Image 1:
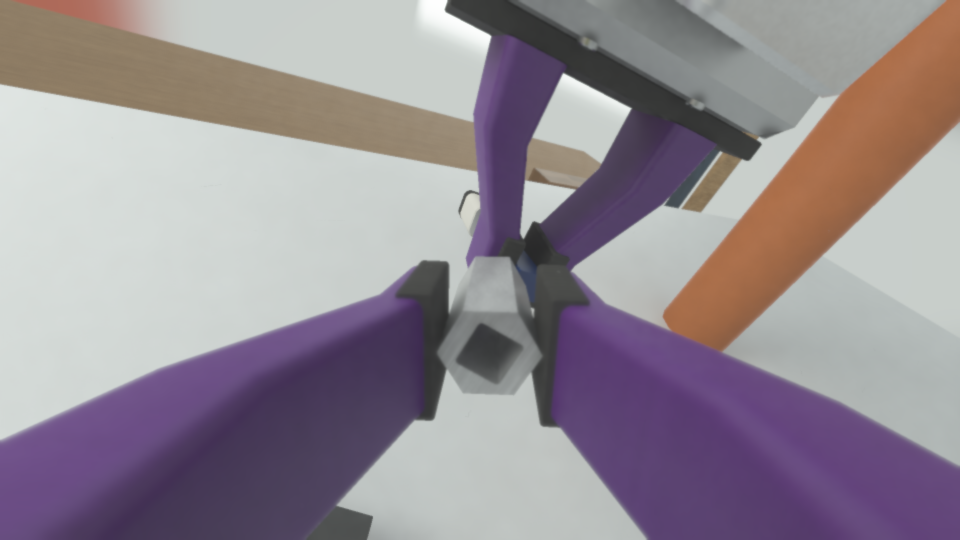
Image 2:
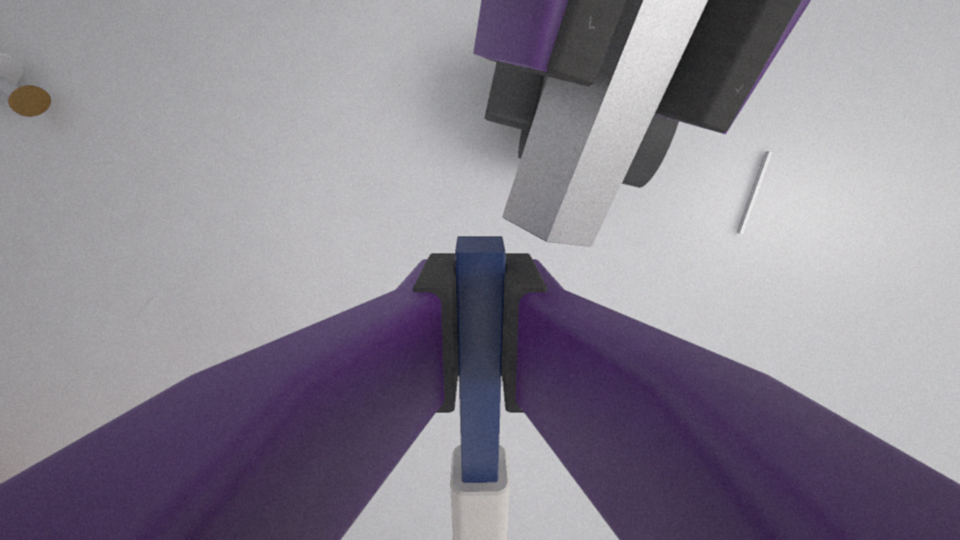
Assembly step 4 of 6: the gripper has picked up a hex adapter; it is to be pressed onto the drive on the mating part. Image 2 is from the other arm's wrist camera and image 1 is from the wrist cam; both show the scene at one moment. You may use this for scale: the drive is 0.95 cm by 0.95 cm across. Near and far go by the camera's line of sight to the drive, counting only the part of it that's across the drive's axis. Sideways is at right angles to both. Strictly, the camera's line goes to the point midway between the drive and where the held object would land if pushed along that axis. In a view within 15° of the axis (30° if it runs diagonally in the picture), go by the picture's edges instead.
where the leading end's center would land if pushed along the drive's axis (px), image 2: [545, 241]
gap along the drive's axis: 3.6 mm
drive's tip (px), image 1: [527, 286]

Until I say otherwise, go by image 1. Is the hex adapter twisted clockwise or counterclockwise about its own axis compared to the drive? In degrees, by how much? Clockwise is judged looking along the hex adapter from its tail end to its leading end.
clockwise, 10°

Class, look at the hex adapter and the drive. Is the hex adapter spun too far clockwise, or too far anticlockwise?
clockwise
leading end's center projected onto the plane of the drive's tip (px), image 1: [489, 279]
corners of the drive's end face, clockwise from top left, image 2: [457, 235], [502, 235], [505, 252], [454, 252]
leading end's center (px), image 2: [546, 224]
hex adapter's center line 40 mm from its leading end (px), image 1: [489, 348]
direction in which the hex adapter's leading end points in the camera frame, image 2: [-0.27, 0.85, 0.46]

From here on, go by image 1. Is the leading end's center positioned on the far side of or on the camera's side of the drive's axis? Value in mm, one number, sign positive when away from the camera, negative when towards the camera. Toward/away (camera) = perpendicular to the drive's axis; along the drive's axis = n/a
-9.2

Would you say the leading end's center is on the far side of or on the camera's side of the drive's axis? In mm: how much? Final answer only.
camera's side, 9.2 mm
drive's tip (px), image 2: [480, 243]
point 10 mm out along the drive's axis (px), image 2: [480, 193]

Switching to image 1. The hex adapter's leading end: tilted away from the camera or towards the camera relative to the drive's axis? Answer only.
away

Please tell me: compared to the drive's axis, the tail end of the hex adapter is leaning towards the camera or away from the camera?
towards
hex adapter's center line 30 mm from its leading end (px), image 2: [613, 54]

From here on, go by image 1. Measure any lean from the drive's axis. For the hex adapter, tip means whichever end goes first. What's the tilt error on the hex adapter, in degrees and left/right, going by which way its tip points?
7° right

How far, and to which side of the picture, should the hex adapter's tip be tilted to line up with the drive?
7° to the left
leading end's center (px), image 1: [492, 284]
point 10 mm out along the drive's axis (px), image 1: [537, 302]

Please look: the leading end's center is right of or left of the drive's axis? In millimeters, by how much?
left, 9.2 mm

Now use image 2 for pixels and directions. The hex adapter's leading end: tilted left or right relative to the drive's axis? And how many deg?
left, 16°
